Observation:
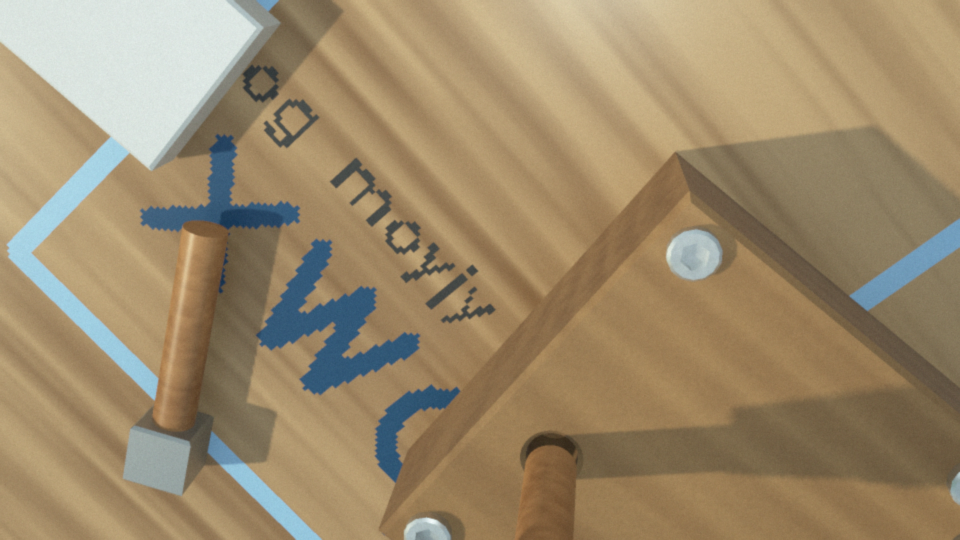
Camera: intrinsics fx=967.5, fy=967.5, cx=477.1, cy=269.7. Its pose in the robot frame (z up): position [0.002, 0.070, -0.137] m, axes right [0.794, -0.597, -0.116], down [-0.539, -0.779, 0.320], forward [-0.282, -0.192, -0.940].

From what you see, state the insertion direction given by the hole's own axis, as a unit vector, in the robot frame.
[0.00, 0.00, -1.00]
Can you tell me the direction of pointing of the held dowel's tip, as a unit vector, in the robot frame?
[0.00, 0.00, -1.00]
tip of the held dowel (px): (550, 468)
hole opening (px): (551, 459)
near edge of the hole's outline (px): (553, 435)
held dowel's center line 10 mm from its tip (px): (547, 508)
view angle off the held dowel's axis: 30°
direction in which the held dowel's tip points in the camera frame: [0.12, -0.32, 0.94]
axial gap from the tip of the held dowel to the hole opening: 2.6 mm
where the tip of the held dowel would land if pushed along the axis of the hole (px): (551, 458)
